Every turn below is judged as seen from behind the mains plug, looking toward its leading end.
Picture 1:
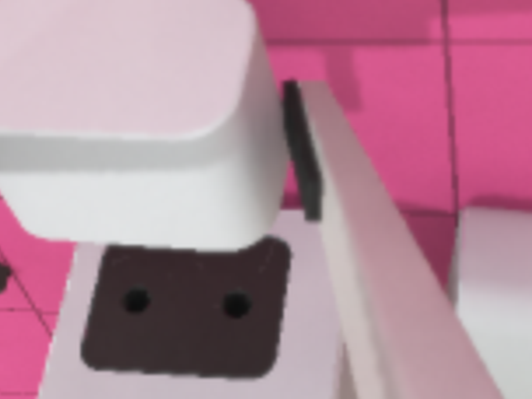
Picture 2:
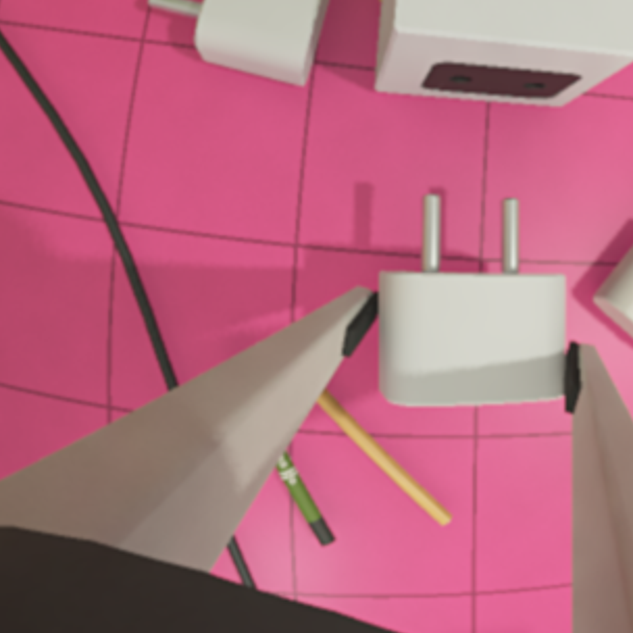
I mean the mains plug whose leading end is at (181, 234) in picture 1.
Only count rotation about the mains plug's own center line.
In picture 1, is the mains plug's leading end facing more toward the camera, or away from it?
away

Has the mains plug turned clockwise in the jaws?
yes
